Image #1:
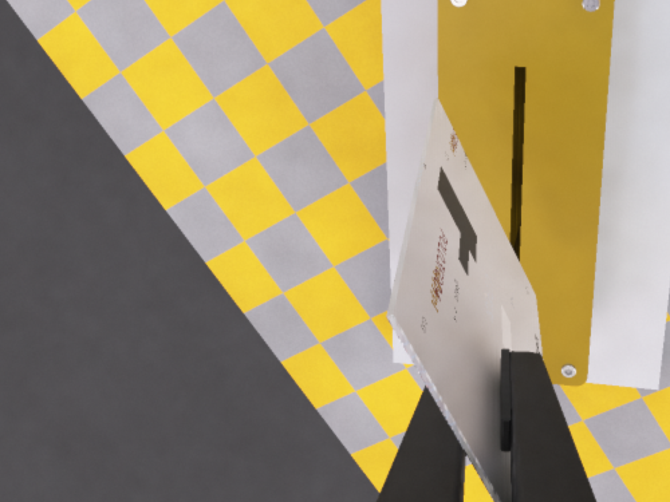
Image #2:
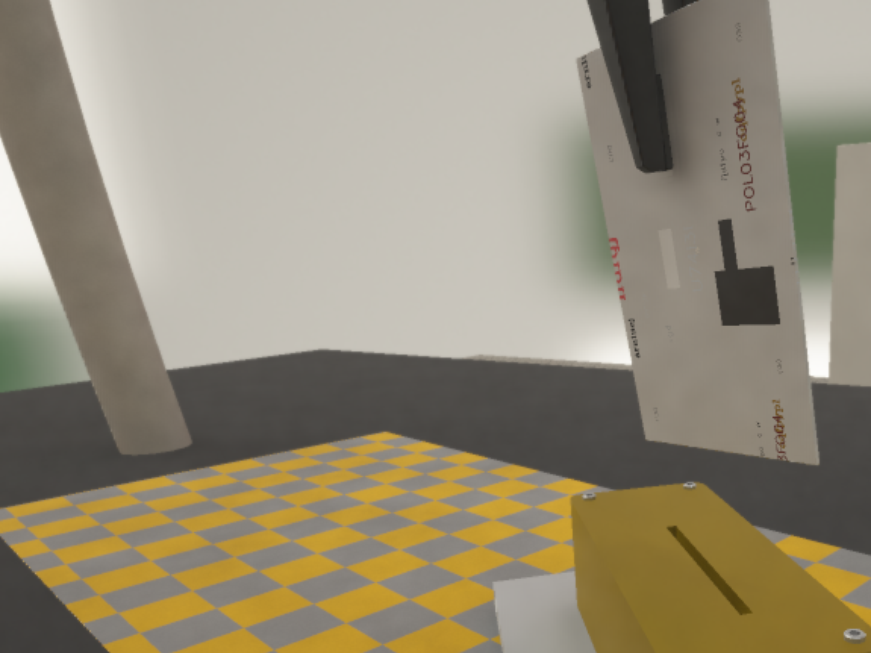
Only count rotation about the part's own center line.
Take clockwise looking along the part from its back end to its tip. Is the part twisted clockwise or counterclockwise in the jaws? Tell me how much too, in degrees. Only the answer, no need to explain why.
Counterclockwise, 25°

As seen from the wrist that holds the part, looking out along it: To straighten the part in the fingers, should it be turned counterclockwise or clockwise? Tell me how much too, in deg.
Clockwise, 25°

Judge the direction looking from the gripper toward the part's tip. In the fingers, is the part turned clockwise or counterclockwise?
Counterclockwise
